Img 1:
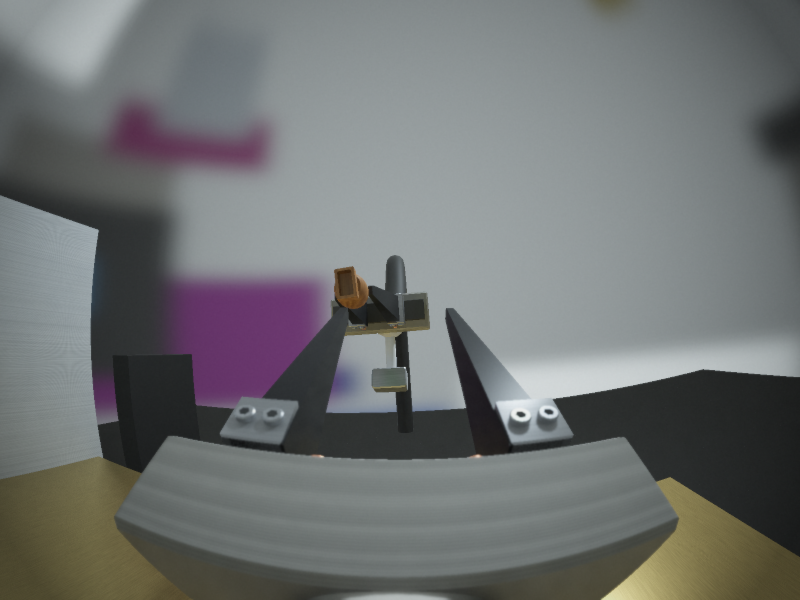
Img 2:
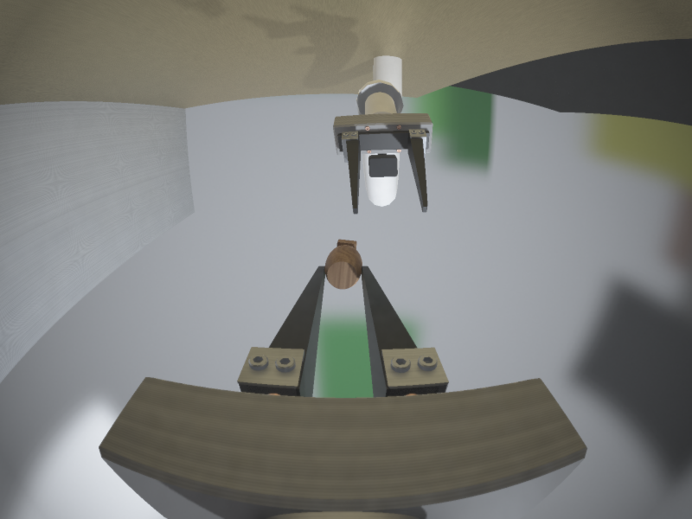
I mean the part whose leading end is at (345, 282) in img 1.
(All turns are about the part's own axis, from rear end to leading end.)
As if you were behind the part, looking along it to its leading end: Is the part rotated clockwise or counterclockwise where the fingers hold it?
clockwise
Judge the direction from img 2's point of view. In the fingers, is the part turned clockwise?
yes
